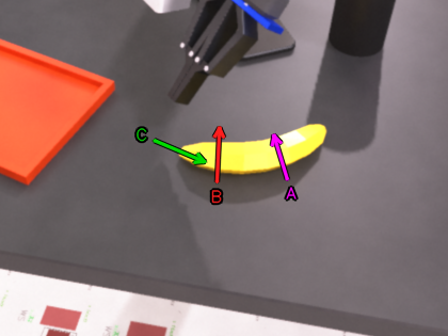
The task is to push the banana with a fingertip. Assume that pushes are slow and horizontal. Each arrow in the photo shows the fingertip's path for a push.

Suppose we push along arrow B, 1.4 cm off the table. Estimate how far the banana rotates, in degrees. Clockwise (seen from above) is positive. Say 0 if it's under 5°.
48
